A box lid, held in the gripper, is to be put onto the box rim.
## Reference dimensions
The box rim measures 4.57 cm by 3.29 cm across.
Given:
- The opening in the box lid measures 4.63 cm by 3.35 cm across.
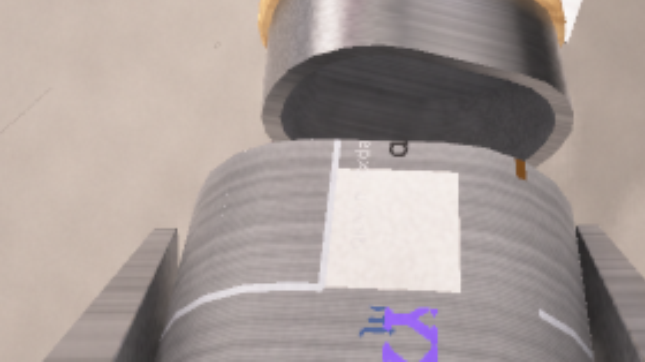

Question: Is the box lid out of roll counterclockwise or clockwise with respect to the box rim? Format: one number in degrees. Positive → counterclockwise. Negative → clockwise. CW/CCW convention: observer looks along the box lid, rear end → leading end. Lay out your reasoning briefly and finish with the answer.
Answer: Across its leading end, its midline runs from [200, 222] to [574, 234]
Matched to the box rim, that would run from [205, 173] to [551, 279]
So it's rolled about 25° counterclockwise
=> 25
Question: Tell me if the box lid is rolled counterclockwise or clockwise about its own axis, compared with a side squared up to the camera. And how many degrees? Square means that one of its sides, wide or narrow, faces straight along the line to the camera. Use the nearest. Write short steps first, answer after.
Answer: Across its leading end, its midline runs from [200, 222] to [574, 234]
Square to the camera, that would run from [198, 213] to [572, 243]
So it's rolled about 4° counterclockwise
=> Counterclockwise, 4°
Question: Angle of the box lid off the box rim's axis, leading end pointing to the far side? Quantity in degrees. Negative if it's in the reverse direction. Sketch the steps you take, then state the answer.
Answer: Leading end at [383, 228]
10 mm back along its center line: [379, 308]
If it were straight, that would be at [386, 312]
The difference has a component of 3.9 px to the near side
At about 3.33 px/mm, that's 3.9 / 3.33 = 1.2 mm
Its rear end leans asin(1.2 / 10) = 7° that way, so its leading end points to the far side
=> 7
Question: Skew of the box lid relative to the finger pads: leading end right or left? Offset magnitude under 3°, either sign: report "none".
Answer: Right
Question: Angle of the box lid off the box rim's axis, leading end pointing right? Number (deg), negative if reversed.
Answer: 4
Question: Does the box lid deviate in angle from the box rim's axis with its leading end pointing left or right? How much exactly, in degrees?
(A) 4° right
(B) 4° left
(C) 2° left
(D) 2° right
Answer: A
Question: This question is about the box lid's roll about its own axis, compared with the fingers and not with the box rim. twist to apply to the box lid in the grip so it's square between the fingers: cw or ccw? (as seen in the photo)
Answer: cw
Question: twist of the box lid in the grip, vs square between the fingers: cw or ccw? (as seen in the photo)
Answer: ccw
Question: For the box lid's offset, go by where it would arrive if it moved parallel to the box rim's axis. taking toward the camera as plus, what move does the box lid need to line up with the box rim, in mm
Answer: +1.3 mm
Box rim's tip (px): [418, 123]
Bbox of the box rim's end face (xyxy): [262, 46, 573, 187]
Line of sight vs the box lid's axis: 59°
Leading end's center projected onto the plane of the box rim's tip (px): [381, 129]
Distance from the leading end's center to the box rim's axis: 5.7 mm
